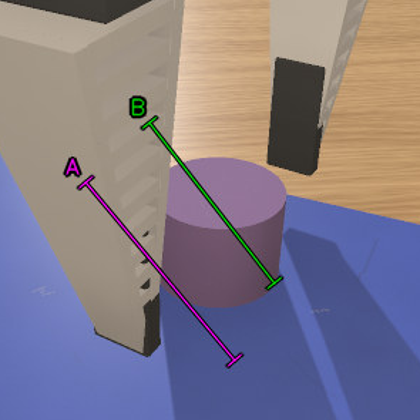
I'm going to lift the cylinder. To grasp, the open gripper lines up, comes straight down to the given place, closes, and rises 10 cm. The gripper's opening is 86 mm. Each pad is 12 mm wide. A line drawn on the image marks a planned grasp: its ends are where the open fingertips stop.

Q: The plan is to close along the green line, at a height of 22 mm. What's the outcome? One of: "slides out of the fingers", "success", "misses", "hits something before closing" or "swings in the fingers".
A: success
